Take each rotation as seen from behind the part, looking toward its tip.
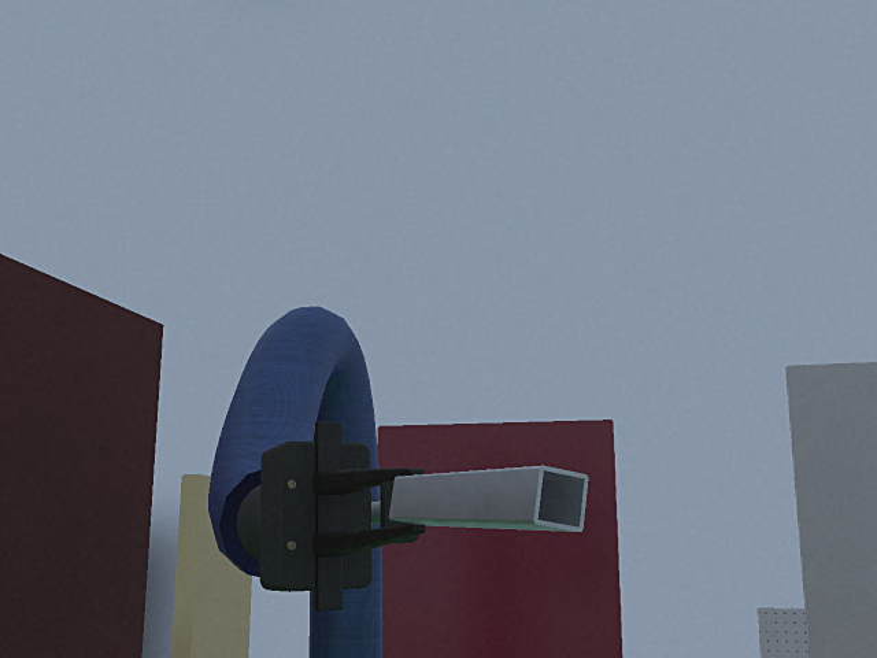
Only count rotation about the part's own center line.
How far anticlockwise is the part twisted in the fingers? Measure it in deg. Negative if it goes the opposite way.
10

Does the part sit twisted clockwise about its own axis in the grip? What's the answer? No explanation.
No
